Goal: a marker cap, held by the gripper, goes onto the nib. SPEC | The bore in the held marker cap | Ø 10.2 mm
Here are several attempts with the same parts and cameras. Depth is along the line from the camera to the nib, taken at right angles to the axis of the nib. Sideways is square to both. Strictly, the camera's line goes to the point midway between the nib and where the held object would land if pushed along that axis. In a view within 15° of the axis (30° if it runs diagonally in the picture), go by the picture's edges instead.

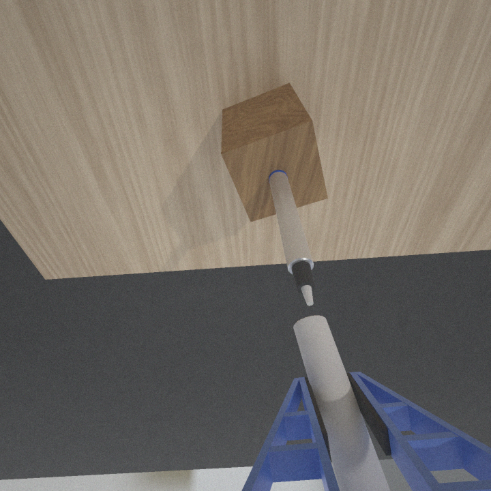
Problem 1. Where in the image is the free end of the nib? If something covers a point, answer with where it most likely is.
(310, 303)
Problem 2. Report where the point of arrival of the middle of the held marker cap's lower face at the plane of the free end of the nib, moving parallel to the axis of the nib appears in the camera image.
(305, 305)

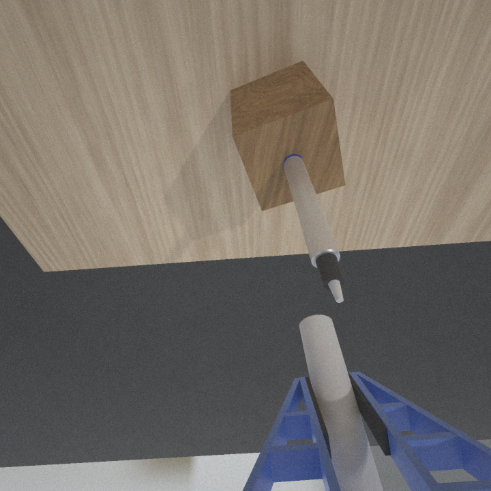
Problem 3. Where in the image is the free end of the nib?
(339, 300)
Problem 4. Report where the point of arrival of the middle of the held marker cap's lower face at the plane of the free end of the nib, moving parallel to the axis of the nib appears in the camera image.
(315, 321)

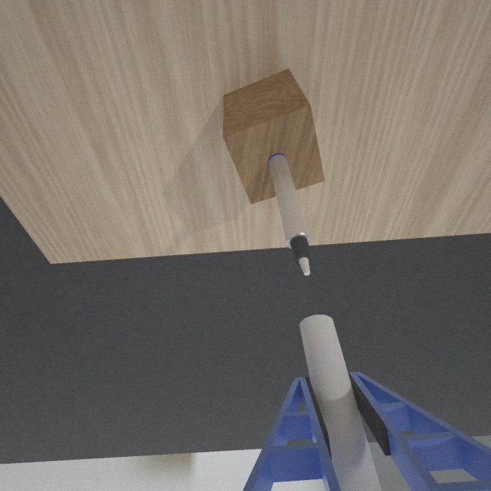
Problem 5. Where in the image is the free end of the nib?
(307, 273)
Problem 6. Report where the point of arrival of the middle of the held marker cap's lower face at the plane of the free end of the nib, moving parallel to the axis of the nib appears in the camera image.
(304, 276)

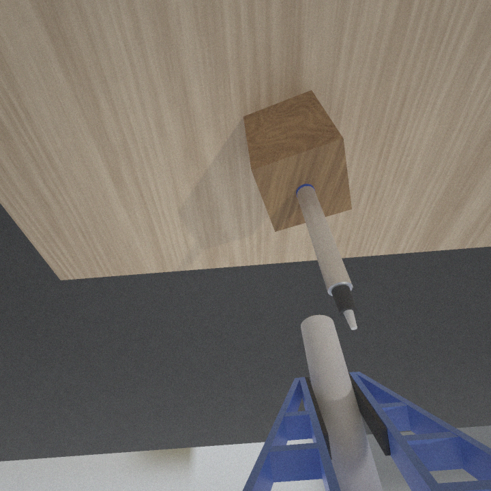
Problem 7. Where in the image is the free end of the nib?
(354, 328)
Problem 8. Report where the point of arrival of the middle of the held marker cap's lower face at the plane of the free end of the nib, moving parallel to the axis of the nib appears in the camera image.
(315, 317)

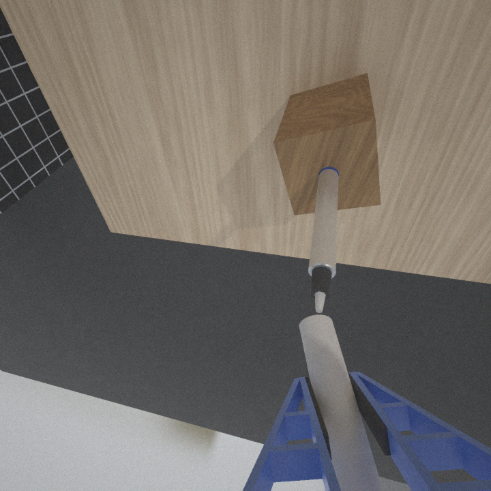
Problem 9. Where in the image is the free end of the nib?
(319, 311)
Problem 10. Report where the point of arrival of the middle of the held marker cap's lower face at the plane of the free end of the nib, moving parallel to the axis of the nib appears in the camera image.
(316, 313)

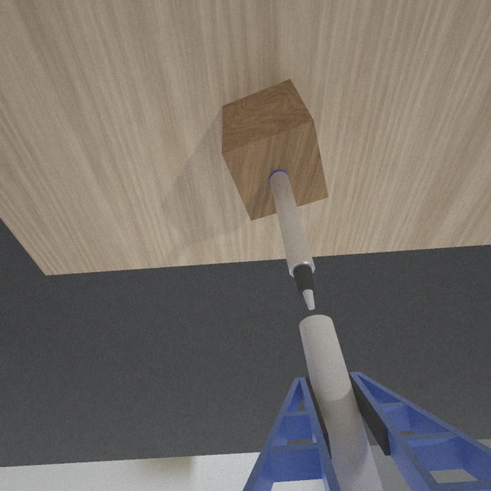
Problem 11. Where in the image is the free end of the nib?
(311, 308)
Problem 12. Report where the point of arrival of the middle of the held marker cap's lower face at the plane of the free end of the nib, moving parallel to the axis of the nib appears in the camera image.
(311, 308)

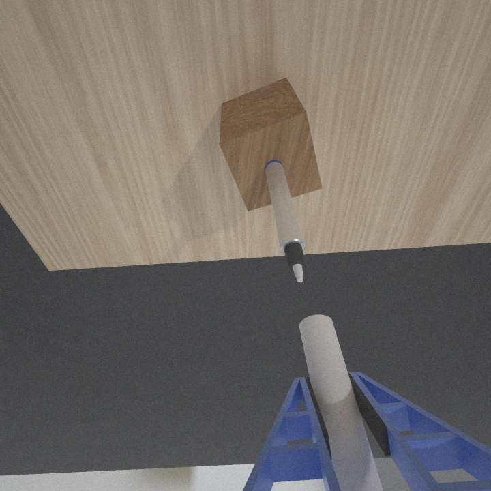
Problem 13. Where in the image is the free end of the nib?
(300, 280)
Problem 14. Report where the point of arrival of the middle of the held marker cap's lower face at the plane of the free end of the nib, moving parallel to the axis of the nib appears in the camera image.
(305, 285)

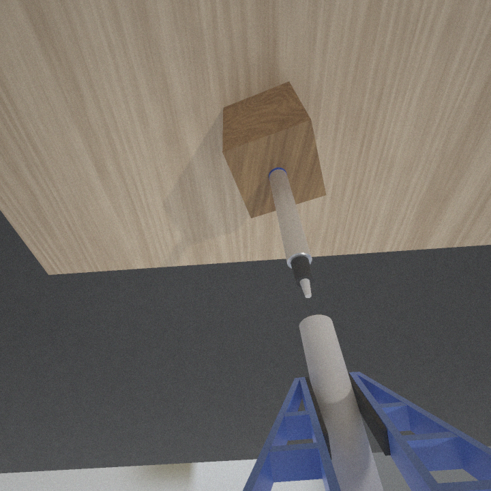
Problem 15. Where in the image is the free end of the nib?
(308, 296)
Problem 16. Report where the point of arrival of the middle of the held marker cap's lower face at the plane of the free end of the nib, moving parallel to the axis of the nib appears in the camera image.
(308, 296)
